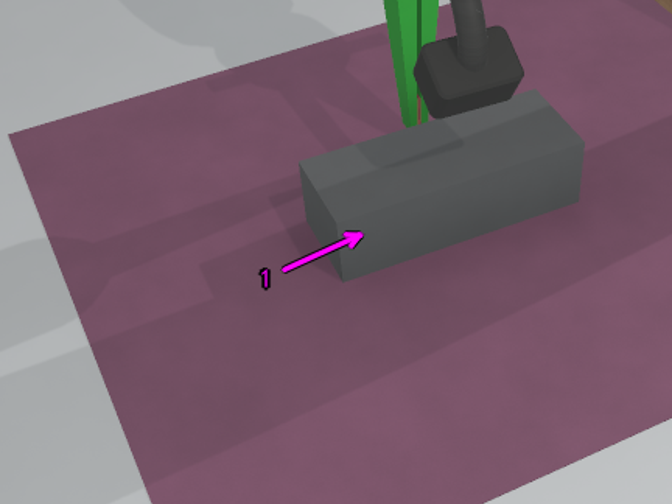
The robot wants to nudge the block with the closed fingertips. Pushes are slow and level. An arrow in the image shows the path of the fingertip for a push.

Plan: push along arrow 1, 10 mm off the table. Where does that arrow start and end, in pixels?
From [284, 269] to [359, 235]

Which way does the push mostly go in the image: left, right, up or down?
right

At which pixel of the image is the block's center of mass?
[442, 182]

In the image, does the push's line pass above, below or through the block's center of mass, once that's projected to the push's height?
Through it

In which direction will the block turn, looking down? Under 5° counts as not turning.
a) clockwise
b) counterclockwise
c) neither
c
